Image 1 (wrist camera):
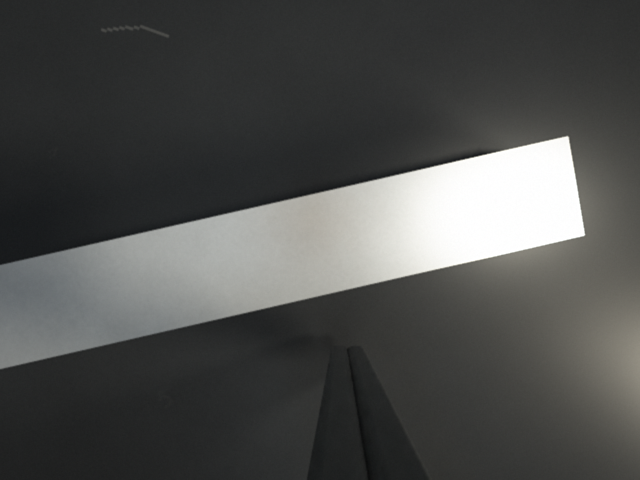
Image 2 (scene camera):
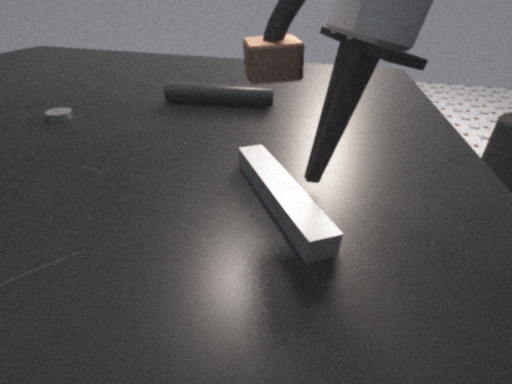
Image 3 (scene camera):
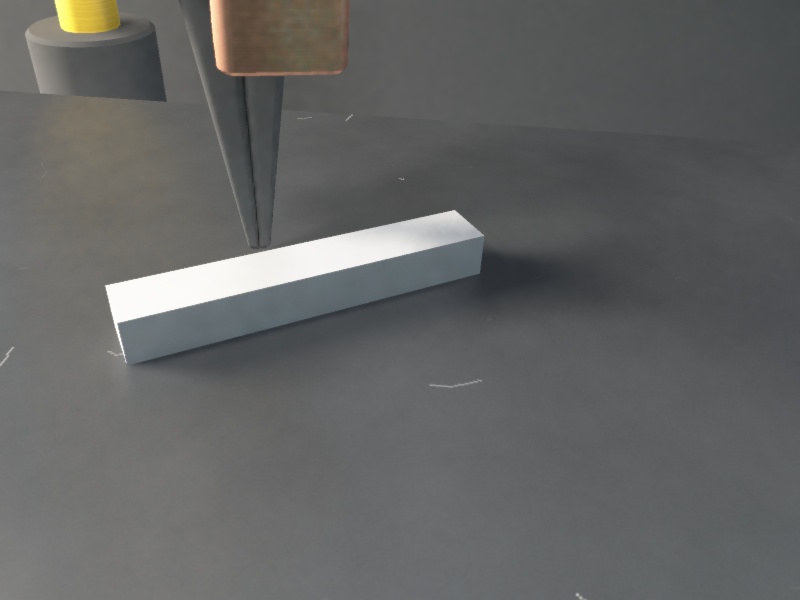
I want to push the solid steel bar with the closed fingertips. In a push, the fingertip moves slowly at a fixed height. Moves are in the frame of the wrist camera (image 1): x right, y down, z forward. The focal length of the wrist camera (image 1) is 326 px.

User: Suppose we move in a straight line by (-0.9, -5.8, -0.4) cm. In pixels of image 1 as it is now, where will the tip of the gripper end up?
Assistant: (314, 148)

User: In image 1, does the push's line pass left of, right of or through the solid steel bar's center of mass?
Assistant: Right of it

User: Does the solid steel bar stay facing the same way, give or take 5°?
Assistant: No
